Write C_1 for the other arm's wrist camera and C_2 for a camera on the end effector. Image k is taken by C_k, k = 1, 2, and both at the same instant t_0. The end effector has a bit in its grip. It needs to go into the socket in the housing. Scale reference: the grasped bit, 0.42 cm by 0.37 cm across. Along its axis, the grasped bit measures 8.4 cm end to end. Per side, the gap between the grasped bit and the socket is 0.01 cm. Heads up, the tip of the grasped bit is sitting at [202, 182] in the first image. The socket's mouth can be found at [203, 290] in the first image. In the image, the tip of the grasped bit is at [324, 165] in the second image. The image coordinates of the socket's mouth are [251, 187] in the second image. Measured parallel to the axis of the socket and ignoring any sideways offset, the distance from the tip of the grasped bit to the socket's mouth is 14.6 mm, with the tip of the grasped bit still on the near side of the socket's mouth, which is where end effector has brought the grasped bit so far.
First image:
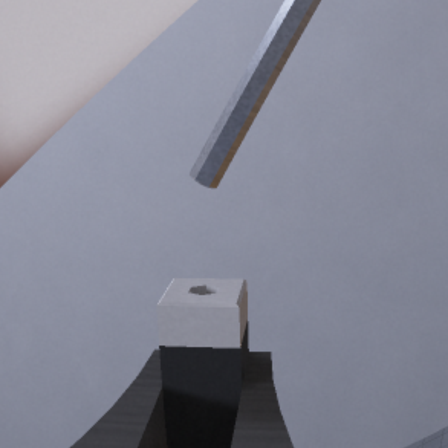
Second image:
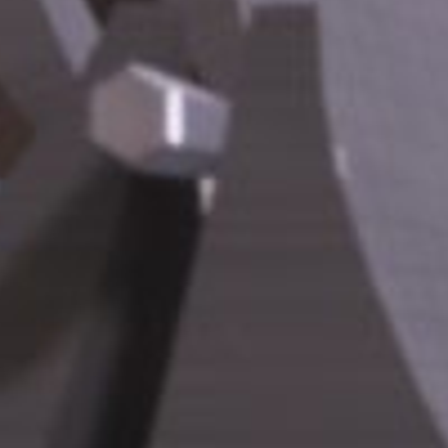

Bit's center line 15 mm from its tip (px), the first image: [255, 85]
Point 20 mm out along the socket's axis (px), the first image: [199, 144]
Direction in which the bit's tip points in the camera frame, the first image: [-0.49, 0.87, 0.07]
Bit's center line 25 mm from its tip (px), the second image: [290, 157]
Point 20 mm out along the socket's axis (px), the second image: [336, 123]
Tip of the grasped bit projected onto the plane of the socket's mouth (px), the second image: [263, 209]
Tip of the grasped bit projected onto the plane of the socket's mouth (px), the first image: [205, 285]
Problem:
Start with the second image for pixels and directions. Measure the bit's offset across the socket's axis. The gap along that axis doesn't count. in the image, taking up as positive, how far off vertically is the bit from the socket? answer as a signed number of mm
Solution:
-1.8 mm
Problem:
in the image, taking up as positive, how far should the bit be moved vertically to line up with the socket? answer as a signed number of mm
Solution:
+1.8 mm
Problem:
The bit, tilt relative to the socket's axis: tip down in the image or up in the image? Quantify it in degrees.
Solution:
16° up
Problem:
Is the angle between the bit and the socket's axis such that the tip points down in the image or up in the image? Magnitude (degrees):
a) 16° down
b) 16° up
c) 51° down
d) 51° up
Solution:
b
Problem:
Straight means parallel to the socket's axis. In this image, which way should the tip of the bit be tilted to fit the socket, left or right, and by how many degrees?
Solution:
Left, 24 degrees
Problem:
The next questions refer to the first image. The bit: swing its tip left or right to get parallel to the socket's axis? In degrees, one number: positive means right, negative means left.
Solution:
29
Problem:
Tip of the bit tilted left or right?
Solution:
Left
